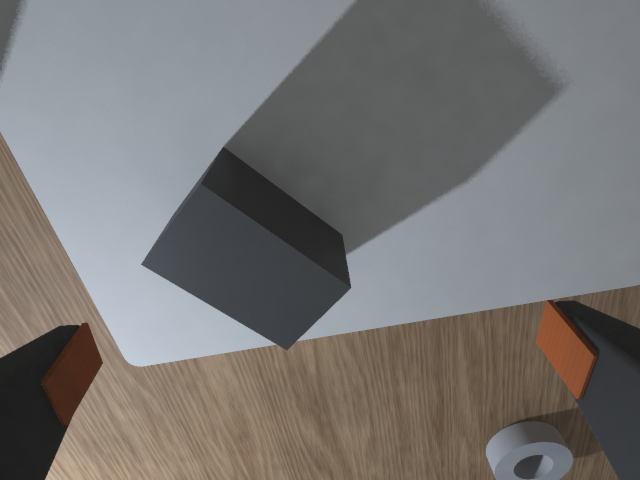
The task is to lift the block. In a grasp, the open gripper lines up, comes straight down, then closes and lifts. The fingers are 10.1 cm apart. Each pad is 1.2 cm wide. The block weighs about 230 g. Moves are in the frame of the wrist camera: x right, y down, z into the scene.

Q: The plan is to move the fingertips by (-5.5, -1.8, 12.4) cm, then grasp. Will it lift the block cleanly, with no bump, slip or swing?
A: No

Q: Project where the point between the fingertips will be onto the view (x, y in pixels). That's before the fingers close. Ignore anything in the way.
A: (215, 245)

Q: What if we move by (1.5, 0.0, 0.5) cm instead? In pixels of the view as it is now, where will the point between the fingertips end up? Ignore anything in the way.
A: (380, 327)

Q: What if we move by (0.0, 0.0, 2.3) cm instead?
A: (319, 313)
